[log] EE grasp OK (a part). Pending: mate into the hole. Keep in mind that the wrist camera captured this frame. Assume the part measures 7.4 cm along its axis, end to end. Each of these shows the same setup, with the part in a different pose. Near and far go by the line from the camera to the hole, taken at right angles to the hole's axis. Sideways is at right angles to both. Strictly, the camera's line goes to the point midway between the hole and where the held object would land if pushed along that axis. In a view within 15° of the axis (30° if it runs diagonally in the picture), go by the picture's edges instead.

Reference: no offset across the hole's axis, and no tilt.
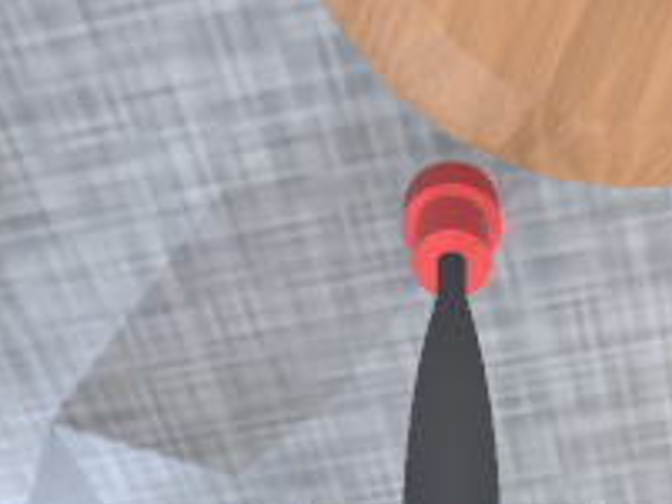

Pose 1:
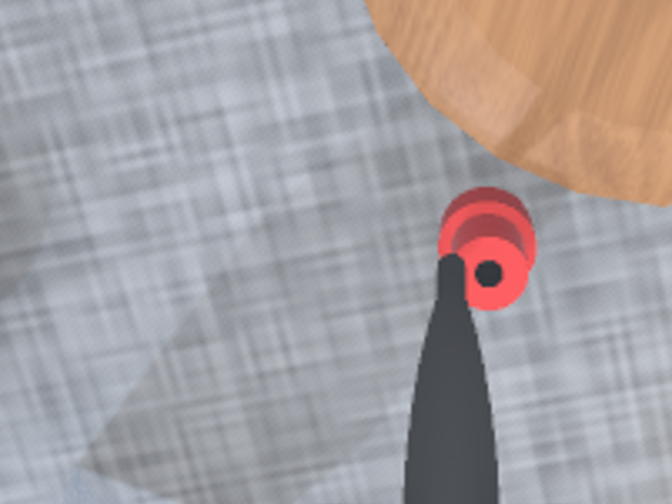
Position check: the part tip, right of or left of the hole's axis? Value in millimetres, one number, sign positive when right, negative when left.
-6

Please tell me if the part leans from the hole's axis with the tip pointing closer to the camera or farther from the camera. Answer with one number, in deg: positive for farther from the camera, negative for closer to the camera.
-10

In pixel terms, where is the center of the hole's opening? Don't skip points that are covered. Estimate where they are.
(489, 274)

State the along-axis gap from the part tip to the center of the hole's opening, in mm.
2

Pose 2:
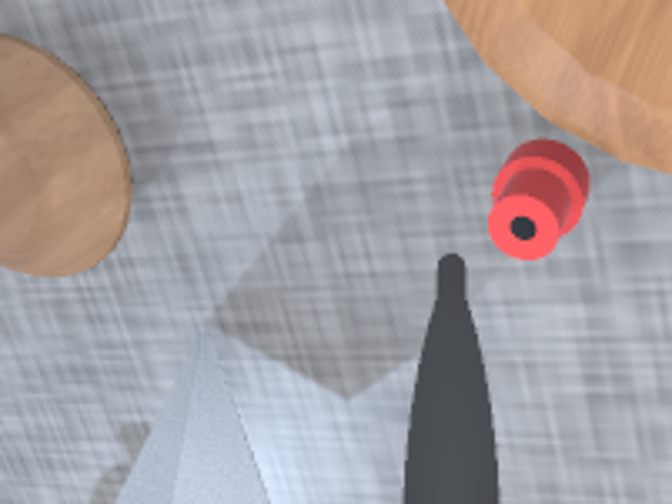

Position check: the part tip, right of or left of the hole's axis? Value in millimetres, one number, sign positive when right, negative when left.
-7

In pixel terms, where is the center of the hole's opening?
(523, 228)

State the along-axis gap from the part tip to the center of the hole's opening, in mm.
16

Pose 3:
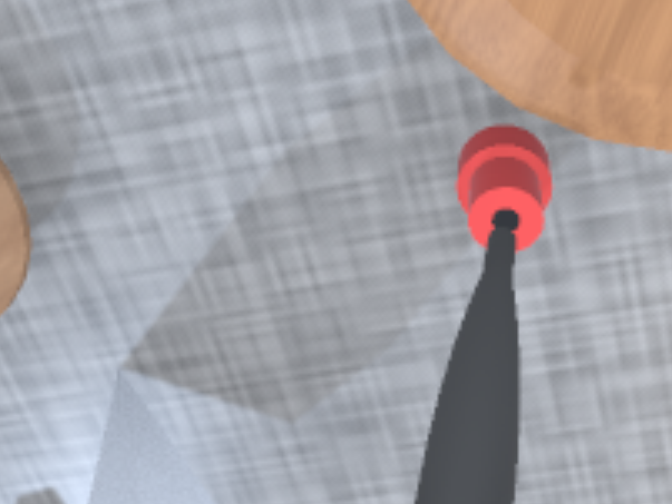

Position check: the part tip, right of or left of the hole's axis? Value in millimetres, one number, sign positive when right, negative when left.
-1

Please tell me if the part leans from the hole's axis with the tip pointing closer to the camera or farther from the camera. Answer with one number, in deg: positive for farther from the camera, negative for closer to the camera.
-4

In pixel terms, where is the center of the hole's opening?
(506, 220)

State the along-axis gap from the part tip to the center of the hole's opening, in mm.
10

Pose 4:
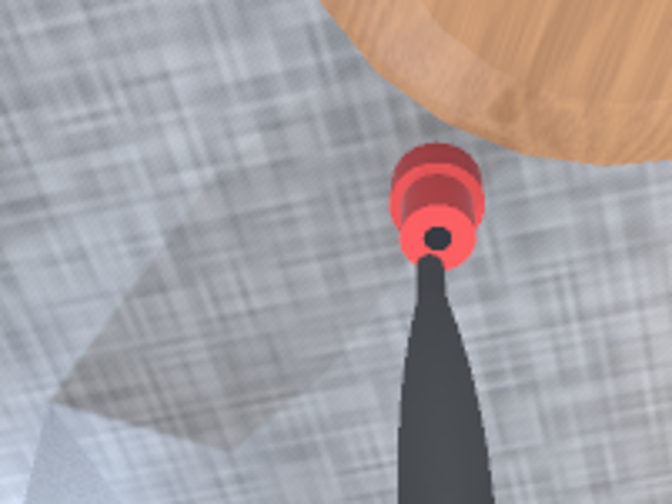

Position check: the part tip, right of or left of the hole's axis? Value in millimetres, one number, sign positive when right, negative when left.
-1

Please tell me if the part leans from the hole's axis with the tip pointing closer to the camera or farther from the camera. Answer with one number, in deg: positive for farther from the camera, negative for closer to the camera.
0

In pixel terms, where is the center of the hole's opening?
(437, 238)

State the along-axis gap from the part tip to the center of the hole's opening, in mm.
7

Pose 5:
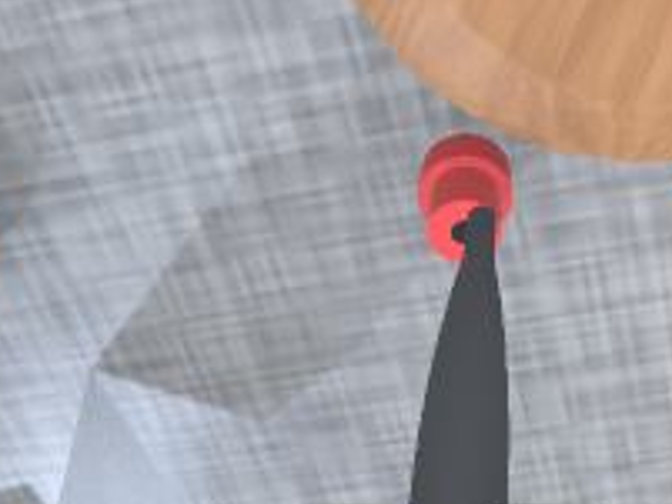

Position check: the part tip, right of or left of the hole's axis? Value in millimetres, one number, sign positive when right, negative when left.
3

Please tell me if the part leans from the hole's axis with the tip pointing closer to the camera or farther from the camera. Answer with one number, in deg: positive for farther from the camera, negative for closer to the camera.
-6

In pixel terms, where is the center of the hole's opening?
(464, 232)

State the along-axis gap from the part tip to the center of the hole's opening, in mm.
10

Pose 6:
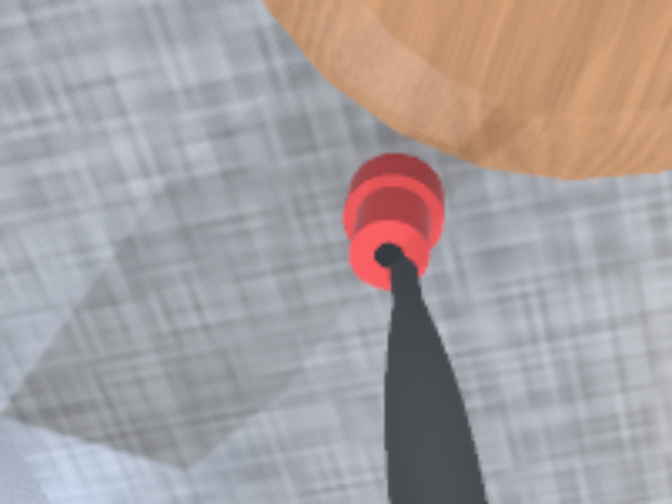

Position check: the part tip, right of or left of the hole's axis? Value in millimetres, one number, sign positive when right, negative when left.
2

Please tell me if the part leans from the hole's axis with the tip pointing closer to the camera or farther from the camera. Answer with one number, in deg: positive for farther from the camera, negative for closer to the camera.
1

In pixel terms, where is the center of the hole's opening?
(389, 255)

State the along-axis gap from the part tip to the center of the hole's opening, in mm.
0

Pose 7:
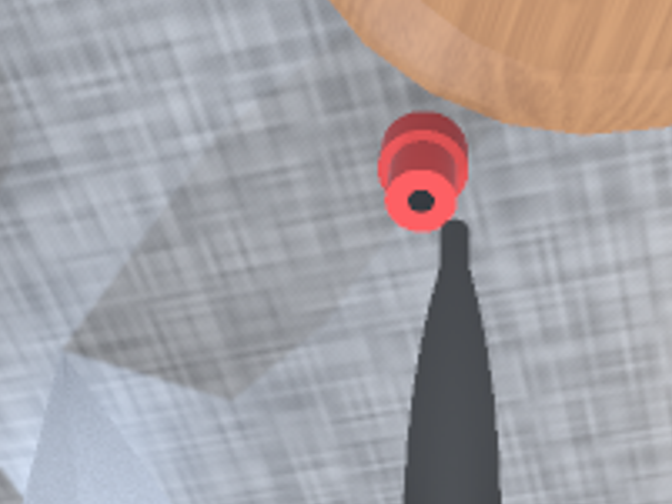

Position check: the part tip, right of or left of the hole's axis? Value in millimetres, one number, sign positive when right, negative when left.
5

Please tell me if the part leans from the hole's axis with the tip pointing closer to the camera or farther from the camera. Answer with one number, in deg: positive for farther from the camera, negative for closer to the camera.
-5

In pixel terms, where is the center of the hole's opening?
(421, 201)

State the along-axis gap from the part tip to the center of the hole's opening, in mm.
17
